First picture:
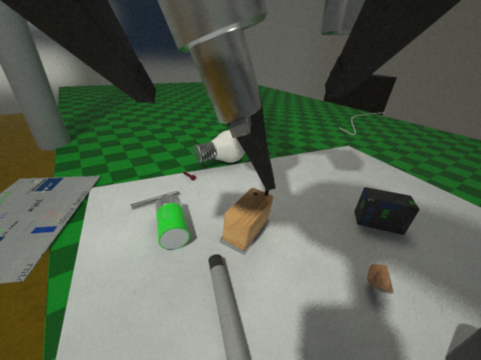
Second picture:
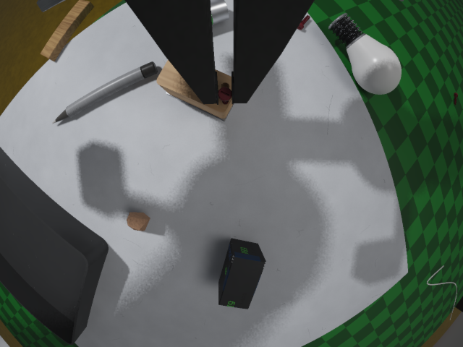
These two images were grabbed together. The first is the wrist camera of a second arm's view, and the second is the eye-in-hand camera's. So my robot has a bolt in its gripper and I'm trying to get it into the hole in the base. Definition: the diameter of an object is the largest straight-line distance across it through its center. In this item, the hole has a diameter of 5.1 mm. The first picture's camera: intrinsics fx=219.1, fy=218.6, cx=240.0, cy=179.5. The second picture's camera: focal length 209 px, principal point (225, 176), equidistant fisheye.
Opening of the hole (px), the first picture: (255, 193)
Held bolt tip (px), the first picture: (266, 194)
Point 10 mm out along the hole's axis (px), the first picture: (257, 185)
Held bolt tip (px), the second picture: (225, 101)
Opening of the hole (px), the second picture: (225, 86)
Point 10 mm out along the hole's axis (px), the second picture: (224, 81)
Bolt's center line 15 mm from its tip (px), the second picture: (225, 96)
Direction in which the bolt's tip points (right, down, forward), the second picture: [0.01, -0.14, 0.99]
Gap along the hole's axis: 0 mm
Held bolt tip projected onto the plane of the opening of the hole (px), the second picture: (225, 101)
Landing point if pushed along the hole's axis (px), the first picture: (266, 194)
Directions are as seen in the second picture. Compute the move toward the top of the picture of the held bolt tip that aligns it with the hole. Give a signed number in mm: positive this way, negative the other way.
10
